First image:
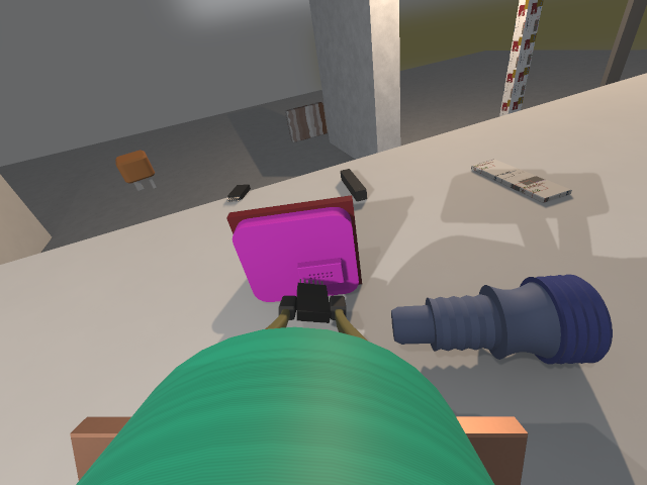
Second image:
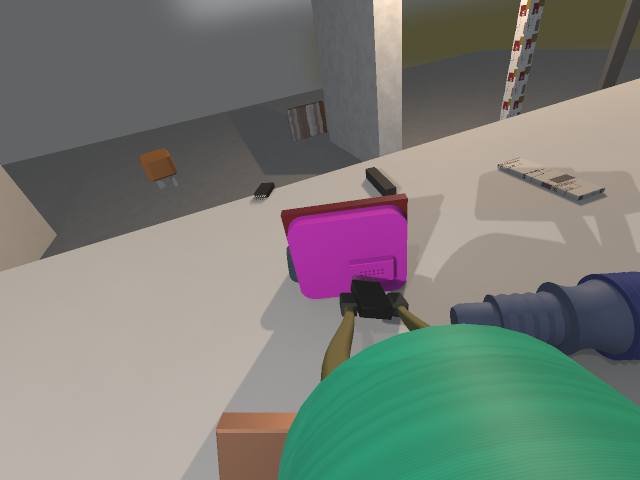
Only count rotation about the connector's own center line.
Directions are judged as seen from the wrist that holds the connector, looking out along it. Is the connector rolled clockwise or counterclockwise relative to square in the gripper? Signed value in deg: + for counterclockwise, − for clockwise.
-8.7
